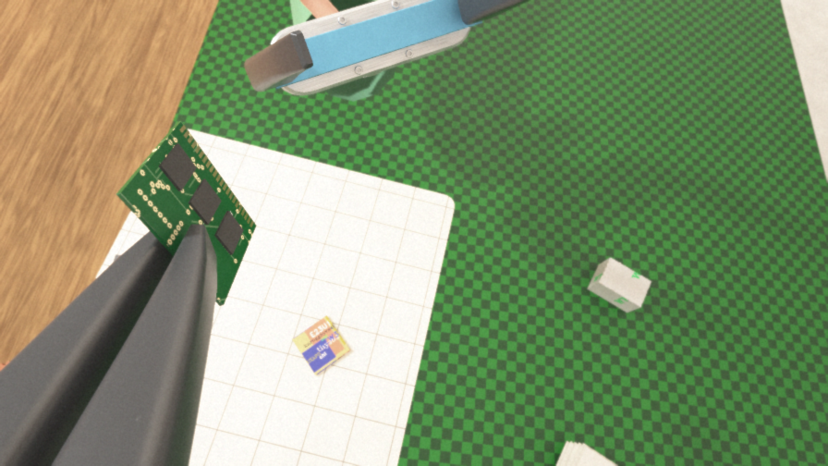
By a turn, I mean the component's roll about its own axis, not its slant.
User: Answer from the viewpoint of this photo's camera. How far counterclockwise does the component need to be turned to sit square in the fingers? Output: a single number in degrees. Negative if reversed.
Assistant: -18
